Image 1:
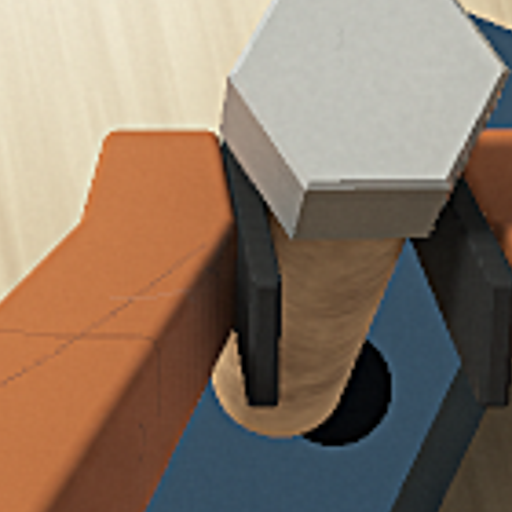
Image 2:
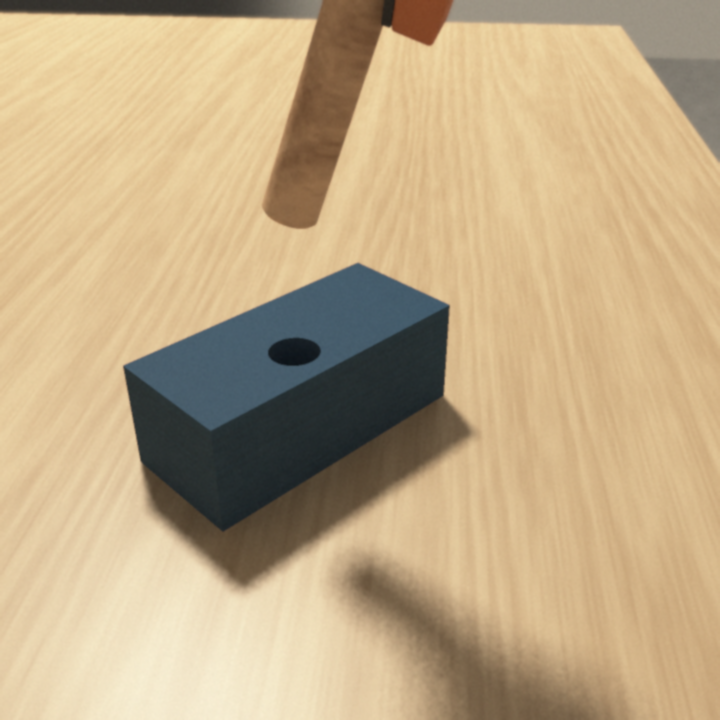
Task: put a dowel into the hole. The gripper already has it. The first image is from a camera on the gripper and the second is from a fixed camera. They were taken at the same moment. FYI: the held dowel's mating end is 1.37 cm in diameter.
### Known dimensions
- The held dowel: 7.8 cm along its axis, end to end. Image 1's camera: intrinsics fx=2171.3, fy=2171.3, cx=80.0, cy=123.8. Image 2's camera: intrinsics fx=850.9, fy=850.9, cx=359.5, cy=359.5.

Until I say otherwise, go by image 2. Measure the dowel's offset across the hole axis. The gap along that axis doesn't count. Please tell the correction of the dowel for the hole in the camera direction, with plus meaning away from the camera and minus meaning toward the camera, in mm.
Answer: +3.8 mm
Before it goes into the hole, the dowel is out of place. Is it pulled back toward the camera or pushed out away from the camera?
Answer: Pulled back
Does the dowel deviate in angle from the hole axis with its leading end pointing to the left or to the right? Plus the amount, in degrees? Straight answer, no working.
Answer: left, 19°
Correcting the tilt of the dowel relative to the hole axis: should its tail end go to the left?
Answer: yes
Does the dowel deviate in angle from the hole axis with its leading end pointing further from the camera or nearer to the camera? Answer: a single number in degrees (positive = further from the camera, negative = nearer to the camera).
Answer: -1
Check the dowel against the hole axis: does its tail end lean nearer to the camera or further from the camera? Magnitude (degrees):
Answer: further, 1°
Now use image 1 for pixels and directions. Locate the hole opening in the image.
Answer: (334, 387)
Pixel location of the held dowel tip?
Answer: (277, 375)
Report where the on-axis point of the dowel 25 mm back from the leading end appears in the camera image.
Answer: (299, 301)
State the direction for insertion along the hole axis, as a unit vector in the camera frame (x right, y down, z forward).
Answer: [0.30, 0.23, 0.93]
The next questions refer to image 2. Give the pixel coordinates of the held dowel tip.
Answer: (288, 217)
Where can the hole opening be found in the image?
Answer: (294, 351)
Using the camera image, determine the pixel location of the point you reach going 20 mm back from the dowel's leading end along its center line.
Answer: (313, 138)
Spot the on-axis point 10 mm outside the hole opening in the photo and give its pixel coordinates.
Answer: (292, 319)
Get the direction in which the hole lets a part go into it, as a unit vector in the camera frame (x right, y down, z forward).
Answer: [0.00, 0.84, 0.55]
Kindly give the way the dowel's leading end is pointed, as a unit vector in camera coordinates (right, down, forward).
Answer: [-0.32, 0.82, 0.48]
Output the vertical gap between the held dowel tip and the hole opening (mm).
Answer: 40.1 mm
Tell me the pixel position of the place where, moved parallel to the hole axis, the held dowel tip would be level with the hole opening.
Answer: (295, 359)
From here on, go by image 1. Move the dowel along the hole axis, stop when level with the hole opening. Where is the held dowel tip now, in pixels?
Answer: (348, 416)
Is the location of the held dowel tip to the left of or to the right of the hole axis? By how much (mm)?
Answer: right, 1.6 mm
